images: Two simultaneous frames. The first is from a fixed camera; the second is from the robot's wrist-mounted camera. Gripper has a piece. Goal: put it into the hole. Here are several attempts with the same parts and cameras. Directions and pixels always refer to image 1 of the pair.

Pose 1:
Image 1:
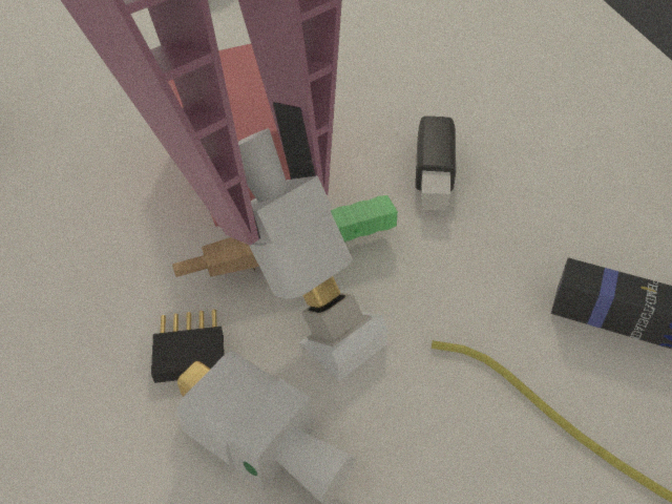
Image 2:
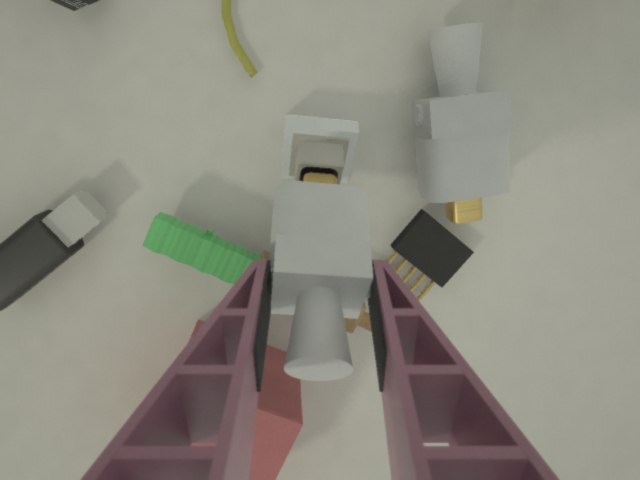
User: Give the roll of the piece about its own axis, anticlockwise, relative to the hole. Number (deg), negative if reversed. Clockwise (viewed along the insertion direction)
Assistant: 0

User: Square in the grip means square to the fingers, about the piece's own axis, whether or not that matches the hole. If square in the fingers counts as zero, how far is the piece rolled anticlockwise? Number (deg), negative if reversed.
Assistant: -7

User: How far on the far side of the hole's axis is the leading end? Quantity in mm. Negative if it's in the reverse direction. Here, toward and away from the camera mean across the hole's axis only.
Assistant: -0.3

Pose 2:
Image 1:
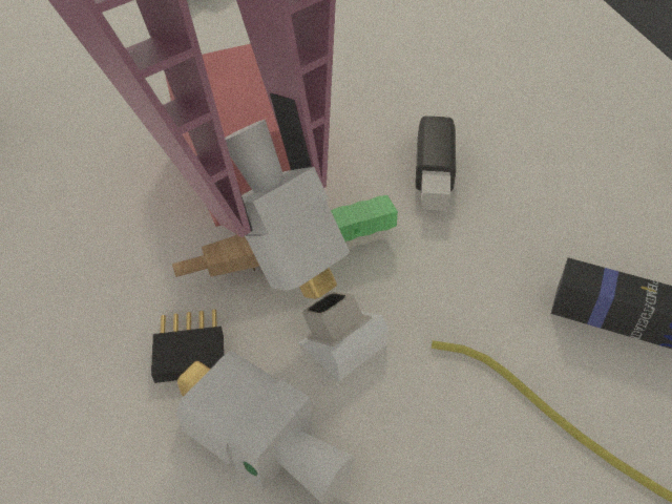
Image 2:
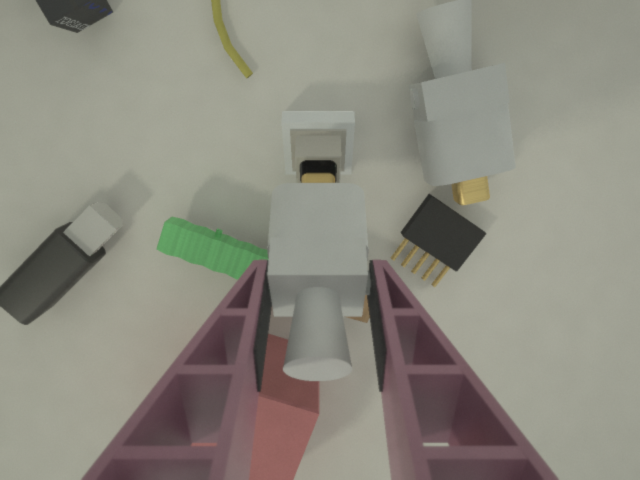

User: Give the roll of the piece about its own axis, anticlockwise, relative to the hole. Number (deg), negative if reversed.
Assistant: 0

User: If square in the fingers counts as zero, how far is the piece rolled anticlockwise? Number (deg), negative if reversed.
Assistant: 0

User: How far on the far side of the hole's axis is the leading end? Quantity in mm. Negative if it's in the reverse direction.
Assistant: 0.0
